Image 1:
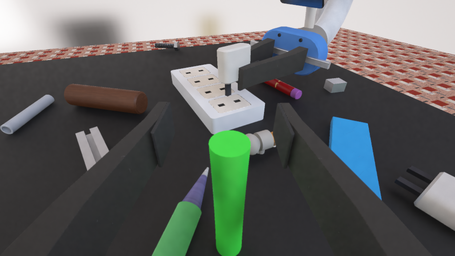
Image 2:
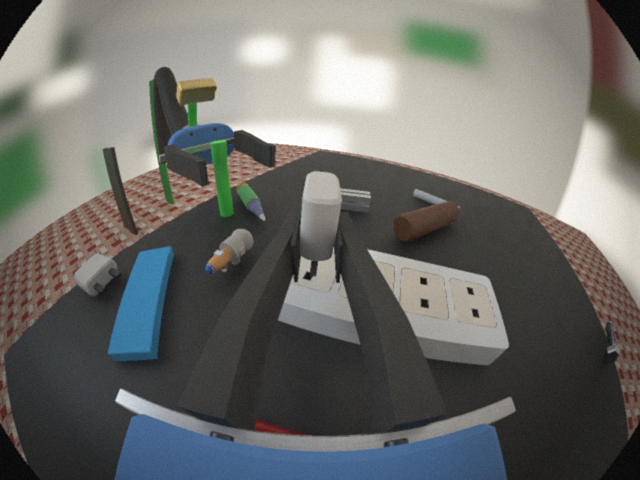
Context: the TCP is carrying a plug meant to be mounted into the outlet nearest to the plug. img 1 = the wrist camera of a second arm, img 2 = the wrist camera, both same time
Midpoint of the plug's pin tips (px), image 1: (234, 92)
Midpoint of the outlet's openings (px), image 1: (229, 103)
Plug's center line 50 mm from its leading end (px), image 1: (234, 49)
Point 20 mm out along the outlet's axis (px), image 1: (229, 87)
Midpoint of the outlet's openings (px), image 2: (313, 265)
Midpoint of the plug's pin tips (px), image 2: (313, 261)
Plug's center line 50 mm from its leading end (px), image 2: (322, 189)
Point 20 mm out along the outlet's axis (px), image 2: (314, 242)
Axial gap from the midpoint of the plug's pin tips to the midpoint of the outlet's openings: 11.0 mm
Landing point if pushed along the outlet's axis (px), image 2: (313, 274)
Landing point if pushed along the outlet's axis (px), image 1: (234, 100)
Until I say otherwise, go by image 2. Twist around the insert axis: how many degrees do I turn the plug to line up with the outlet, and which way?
17°, clockwise
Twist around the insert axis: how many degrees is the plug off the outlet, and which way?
17°, counterclockwise
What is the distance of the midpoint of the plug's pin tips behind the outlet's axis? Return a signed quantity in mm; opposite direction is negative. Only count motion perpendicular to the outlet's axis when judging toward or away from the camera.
-8.6
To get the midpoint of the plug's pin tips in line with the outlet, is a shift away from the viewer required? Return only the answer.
Yes
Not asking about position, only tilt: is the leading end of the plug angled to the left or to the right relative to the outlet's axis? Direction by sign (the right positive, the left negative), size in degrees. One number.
-3
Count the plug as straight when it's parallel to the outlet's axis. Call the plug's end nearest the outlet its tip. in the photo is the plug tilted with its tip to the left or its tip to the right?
left
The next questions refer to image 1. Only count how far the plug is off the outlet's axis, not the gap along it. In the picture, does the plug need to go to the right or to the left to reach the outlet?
It needs to go to the left.
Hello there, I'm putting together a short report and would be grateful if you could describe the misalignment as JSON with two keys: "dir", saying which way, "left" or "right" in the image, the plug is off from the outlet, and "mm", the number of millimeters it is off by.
{"dir": "right", "mm": 6.1}
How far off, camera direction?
6.1 mm too far from the camera.
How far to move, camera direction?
6.1 mm toward the camera.
